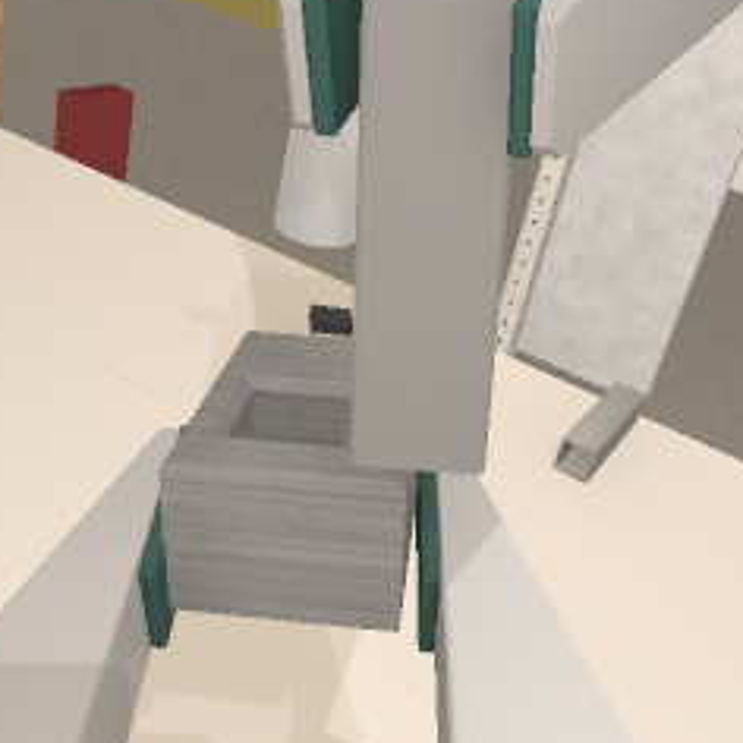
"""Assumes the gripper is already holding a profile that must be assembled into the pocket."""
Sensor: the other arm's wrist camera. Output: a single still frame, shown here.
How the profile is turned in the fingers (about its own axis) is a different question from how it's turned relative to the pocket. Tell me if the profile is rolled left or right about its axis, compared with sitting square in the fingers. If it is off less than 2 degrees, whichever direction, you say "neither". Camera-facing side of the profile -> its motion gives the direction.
right

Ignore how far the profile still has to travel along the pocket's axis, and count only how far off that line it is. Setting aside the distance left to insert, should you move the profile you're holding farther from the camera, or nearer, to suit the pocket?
Farther

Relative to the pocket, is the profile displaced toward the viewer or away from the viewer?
Toward the viewer

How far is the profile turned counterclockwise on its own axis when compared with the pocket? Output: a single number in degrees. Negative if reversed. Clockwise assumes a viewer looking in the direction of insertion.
2

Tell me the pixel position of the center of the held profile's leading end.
[419, 436]

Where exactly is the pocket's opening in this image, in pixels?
[293, 408]

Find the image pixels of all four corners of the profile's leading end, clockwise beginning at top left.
[362, 403], [483, 411], [485, 475], [348, 465]

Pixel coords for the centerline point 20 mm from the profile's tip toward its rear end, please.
[429, 275]

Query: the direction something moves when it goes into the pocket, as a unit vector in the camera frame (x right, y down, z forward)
[-0.05, 0.93, 0.36]

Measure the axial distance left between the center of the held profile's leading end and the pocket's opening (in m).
0.0084

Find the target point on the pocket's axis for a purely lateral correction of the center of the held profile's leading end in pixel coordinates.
[293, 354]
